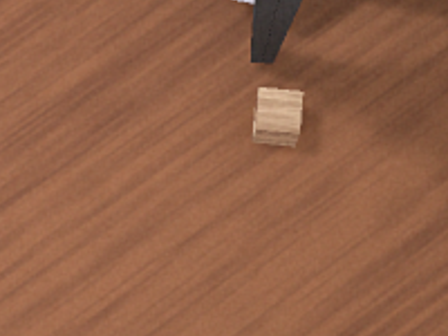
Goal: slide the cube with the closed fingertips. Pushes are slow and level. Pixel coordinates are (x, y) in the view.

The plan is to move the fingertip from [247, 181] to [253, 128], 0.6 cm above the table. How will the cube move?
It slides, and turns clockwise by about 20° (seen from above).
